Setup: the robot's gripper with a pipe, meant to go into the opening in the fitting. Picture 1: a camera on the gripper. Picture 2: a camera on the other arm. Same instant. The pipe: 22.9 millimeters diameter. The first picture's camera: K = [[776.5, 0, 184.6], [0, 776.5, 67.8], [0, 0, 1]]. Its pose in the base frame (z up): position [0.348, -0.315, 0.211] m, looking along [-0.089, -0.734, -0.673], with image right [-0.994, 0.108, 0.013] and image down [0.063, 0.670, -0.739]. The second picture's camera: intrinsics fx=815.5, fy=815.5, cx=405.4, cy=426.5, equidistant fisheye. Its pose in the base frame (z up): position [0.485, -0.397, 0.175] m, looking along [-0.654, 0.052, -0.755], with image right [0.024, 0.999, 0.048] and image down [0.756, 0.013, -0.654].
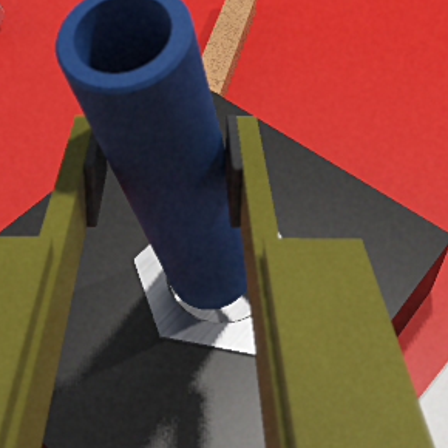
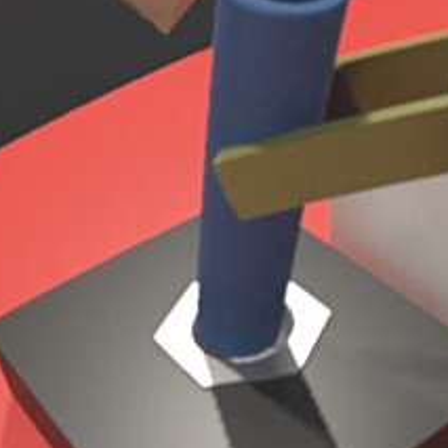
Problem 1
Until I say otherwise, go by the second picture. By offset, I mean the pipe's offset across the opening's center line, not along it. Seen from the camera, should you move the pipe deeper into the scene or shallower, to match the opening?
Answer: Deeper
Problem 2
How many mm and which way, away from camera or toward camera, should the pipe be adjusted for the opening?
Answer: 2.5 mm away from the camera.
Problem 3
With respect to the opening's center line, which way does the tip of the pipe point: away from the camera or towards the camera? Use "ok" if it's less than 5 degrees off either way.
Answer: away
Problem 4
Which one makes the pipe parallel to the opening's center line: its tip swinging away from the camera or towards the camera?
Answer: towards
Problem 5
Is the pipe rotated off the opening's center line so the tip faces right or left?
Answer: left
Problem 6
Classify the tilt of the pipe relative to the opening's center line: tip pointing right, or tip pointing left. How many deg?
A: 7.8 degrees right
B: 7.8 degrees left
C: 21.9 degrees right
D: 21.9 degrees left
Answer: B
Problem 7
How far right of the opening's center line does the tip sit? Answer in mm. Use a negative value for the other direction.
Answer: -0.9
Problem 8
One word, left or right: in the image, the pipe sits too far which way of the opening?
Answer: left
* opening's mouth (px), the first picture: (219, 274)
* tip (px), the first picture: (210, 267)
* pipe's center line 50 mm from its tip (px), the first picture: (177, 180)
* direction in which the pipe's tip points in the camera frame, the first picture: [0.17, 0.58, 0.80]
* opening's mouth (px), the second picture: (242, 324)
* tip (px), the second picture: (238, 321)
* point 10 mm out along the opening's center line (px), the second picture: (238, 295)
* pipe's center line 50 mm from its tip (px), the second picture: (255, 186)
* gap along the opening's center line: 3.2 mm
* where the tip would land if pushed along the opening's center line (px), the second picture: (239, 330)
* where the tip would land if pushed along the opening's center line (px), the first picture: (210, 274)
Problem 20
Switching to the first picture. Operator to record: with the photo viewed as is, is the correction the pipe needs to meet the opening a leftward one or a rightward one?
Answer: Rightward
